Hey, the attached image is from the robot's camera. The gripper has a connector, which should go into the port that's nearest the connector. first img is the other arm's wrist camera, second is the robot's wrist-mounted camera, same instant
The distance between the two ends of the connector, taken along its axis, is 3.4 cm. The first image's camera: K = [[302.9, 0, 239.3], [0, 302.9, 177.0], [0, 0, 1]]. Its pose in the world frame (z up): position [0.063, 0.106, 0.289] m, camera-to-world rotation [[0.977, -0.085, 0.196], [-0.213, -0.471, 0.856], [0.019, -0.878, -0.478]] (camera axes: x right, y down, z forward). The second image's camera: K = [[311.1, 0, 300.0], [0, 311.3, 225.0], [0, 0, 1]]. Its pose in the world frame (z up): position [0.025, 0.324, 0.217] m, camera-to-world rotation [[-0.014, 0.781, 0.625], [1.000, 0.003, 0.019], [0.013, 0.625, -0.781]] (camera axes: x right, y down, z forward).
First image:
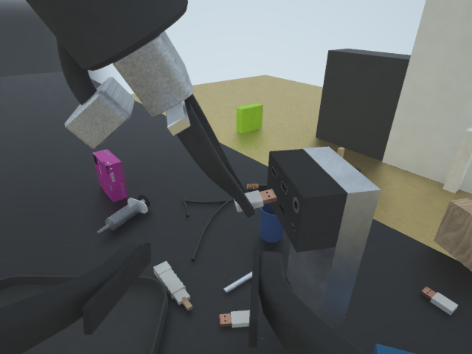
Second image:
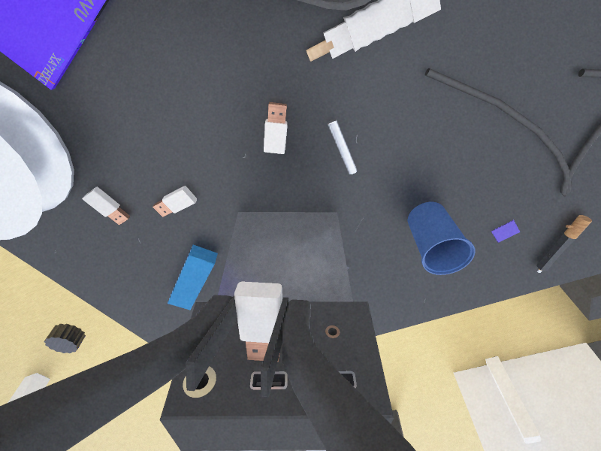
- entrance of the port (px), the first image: (284, 187)
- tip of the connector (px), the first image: (274, 194)
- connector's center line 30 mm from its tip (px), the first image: (240, 203)
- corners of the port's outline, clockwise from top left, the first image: (281, 181), (286, 188), (286, 193), (281, 186)
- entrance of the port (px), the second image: (268, 380)
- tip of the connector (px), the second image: (263, 356)
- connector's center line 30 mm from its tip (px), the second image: (259, 298)
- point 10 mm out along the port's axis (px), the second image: (267, 367)
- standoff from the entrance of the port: 8.7 mm
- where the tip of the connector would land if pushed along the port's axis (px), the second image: (265, 367)
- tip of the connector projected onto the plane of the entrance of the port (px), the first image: (284, 193)

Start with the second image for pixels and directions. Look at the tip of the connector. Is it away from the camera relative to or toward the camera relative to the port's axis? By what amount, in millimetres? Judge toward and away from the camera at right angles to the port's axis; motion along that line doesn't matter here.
away, 5.5 mm

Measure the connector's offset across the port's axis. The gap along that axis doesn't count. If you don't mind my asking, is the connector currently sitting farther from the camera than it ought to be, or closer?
farther

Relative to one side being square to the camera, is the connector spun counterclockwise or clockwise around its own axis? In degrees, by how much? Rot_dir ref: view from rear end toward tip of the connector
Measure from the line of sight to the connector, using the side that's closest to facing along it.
clockwise, 14 deg

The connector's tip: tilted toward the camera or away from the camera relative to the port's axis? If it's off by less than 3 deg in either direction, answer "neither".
toward

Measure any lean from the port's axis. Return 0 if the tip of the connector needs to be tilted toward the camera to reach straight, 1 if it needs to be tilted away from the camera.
1

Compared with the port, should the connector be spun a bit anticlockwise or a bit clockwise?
anticlockwise

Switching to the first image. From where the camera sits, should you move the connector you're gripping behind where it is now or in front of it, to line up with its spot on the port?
In front
